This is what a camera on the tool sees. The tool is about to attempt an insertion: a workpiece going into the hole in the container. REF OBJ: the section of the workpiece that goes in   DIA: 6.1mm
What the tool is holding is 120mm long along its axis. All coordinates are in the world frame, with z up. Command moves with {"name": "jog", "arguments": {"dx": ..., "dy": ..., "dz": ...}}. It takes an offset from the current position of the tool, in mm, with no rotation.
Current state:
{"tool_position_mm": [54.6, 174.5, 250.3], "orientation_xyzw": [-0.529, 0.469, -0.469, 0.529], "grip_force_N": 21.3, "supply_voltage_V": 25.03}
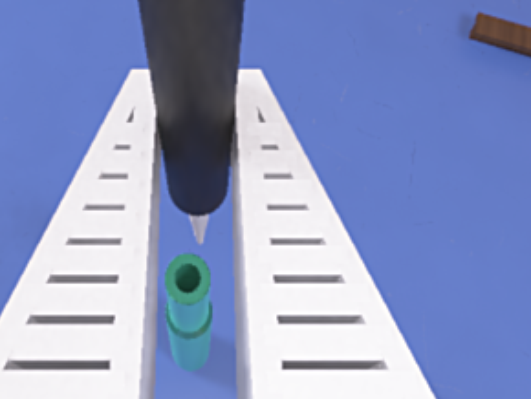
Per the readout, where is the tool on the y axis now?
174.5
